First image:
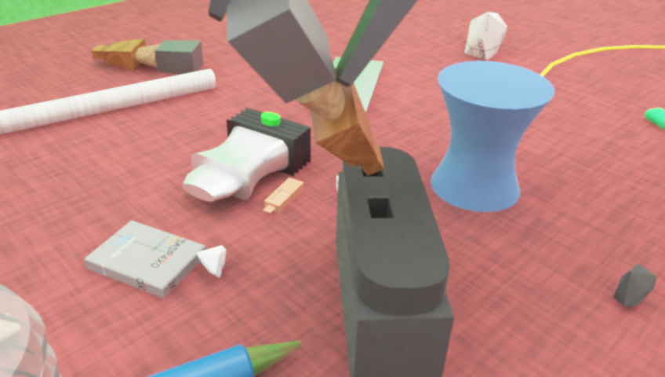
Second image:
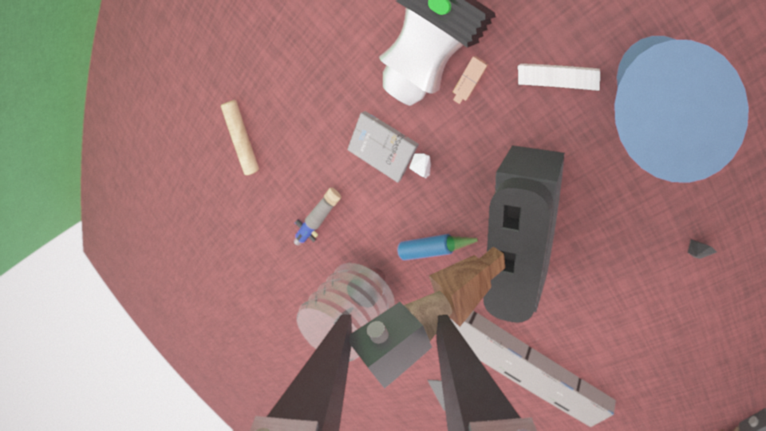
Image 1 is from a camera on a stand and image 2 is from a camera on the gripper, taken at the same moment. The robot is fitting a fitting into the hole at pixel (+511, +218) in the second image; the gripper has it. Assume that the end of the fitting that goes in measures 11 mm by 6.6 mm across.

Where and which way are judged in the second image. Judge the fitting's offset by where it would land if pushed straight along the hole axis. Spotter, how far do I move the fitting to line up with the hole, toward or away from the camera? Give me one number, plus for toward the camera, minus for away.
+14.7 mm
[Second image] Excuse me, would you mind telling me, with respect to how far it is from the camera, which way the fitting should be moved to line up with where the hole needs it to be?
Nearer the camera
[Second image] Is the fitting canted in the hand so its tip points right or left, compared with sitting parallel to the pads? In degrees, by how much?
52 degrees right
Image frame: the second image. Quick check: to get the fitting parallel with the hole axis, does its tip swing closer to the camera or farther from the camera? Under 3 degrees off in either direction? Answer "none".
Farther
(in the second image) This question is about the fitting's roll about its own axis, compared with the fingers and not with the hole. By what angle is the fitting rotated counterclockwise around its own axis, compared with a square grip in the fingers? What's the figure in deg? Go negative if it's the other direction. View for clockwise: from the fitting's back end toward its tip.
25
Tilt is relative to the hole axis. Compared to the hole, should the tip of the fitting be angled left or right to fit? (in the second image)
Left.
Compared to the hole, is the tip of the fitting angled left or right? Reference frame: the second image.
Right.
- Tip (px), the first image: (373, 161)
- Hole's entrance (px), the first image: (371, 167)
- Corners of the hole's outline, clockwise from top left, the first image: (359, 159), (379, 158), (383, 175), (363, 176)
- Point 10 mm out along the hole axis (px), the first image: (373, 145)
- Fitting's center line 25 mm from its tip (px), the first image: (343, 119)
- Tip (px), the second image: (499, 257)
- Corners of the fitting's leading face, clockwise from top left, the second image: (493, 246), (503, 253), (504, 267), (495, 260)
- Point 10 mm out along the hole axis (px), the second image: (506, 229)
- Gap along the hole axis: 12.1 mm
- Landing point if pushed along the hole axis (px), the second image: (505, 243)
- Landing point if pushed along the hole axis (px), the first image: (371, 188)
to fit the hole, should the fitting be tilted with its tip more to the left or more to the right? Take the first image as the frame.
left
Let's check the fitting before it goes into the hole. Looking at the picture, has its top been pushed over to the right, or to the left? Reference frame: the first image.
Left
